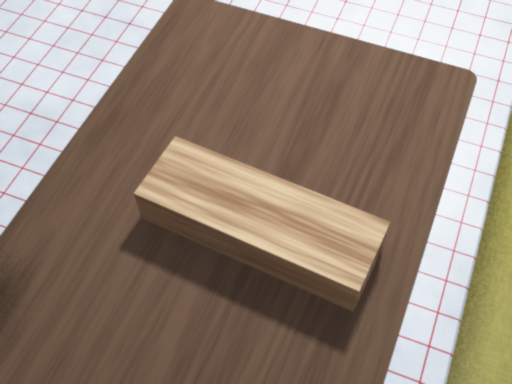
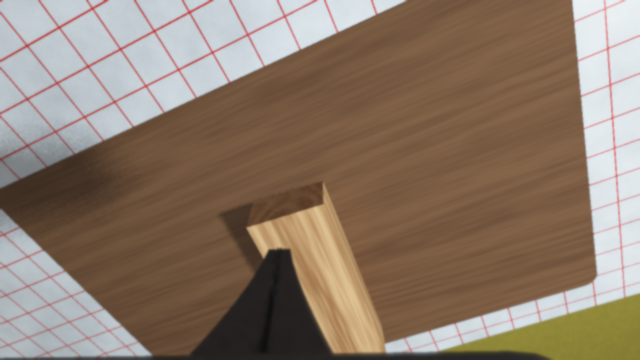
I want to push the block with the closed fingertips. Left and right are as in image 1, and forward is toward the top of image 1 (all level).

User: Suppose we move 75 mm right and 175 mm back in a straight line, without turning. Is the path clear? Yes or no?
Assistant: Yes
